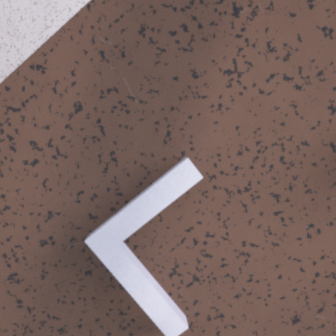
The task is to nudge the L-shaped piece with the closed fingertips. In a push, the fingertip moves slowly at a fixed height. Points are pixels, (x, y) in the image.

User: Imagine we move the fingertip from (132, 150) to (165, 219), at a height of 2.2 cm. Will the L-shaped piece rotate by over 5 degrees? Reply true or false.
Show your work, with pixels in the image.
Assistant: In the image, it goes mostly down.
The center of mass is at (144, 246).
The push's line passes right of the center of mass.
Pushing down, right of the center of mass, turns it clockwise.
Answer: true
